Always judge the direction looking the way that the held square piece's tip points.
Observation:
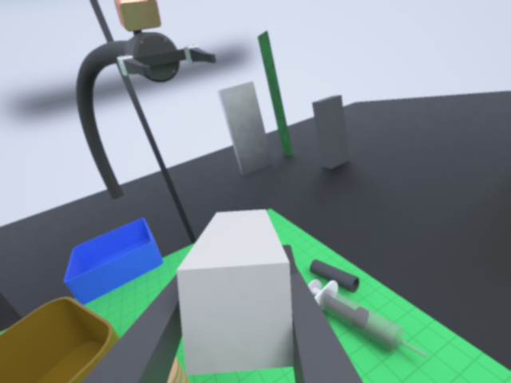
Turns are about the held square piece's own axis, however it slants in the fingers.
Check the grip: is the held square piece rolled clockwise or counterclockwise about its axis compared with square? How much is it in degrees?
counterclockwise, 2 deg
